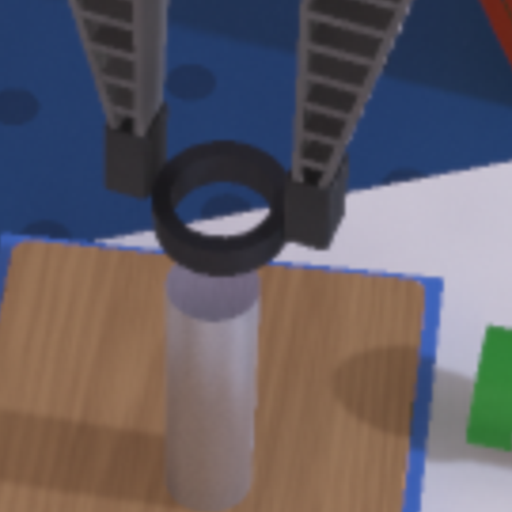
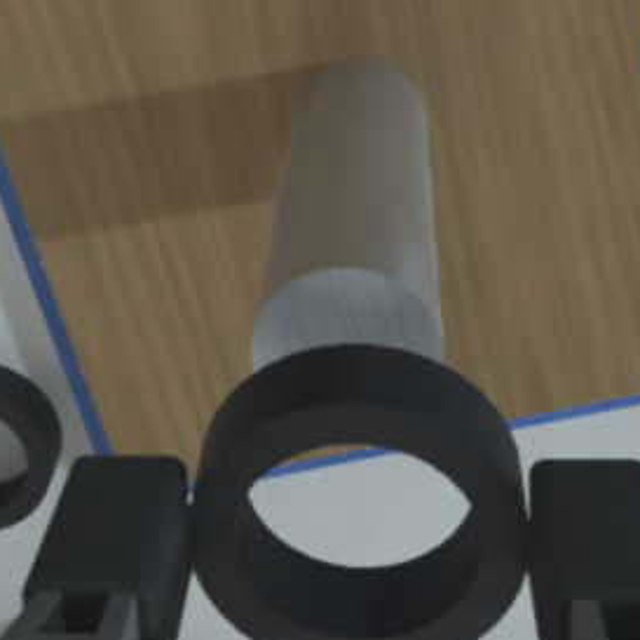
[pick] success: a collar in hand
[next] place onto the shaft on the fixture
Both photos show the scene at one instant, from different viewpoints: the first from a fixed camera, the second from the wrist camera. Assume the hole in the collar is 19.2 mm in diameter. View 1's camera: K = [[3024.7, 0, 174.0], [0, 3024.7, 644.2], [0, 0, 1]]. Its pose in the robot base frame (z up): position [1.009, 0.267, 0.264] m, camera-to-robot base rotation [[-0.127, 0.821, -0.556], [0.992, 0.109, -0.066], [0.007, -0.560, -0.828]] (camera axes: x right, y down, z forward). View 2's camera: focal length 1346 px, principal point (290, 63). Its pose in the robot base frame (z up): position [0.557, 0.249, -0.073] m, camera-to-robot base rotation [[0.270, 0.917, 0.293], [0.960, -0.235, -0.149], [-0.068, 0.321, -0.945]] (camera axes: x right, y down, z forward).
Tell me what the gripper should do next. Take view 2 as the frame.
Swing the collar's rear end 4.2 deg to the near side, pivoting on its leading end. Shift the collar 1.7 mm left. Then slide it straight on.
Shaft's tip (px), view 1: (213, 285)
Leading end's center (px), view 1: (222, 221)
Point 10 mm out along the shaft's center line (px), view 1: (214, 251)
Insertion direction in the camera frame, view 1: [-0.01, 0.56, 0.83]
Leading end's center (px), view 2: (359, 476)
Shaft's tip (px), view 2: (346, 354)
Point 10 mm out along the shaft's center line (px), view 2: (342, 414)
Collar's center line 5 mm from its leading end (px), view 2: (358, 519)
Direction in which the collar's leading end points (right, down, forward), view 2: [0.07, -0.39, 0.92]
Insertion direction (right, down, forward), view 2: [0.07, -0.32, 0.94]
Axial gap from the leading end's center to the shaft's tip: 19.0 mm
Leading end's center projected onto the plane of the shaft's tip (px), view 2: (363, 355)
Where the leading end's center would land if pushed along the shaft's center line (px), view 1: (221, 287)
